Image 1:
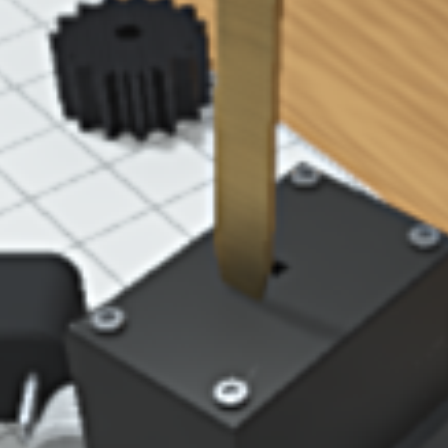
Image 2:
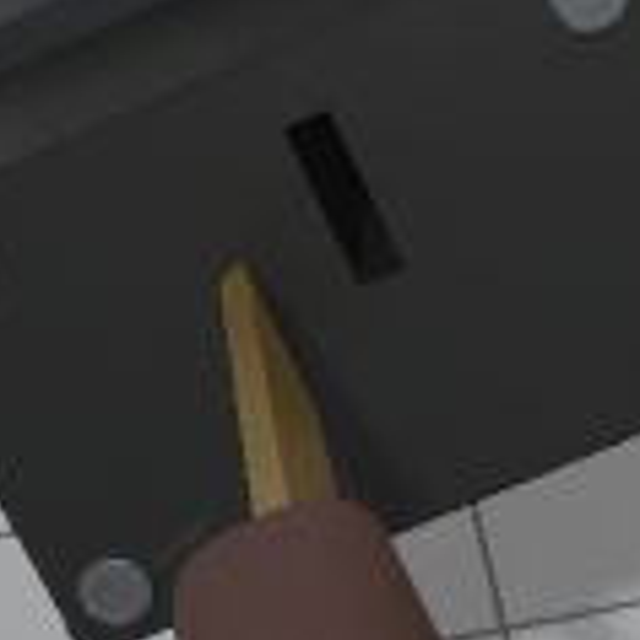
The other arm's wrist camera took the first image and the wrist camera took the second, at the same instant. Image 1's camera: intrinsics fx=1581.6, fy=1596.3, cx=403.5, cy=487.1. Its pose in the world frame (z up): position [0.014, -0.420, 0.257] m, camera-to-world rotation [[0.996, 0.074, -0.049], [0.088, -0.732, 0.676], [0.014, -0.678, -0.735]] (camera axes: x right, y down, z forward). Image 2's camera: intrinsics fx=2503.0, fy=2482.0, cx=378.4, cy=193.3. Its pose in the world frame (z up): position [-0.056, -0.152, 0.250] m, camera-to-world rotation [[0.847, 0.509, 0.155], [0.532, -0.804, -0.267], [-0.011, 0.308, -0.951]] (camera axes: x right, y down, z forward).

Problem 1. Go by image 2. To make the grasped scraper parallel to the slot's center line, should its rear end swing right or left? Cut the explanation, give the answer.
Left
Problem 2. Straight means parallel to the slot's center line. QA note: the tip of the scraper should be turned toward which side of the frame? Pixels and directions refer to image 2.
Right
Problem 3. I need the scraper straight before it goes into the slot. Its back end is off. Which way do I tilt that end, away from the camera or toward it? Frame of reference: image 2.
Away from the camera.
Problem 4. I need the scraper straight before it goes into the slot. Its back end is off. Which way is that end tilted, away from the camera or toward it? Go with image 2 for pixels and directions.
Toward the camera.
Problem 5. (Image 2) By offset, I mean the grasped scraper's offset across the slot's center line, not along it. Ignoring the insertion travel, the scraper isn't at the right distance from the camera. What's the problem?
It's too far from the camera.
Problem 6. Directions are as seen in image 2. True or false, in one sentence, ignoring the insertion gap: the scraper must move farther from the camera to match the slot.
False, it must not move farther from the camera.
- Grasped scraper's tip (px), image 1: (242, 290)
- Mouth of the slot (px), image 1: (254, 256)
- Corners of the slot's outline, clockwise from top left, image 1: (218, 246), (232, 236), (289, 266), (275, 277)
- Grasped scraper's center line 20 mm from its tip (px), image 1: (244, 188)
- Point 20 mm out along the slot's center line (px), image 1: (247, 162)
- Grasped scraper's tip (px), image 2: (262, 318)
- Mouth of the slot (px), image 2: (344, 199)
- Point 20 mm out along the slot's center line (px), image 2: (337, 293)
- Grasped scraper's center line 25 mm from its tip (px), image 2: (285, 433)
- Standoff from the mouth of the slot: 1.3 mm
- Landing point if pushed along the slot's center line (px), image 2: (263, 312)
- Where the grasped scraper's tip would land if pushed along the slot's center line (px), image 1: (242, 296)
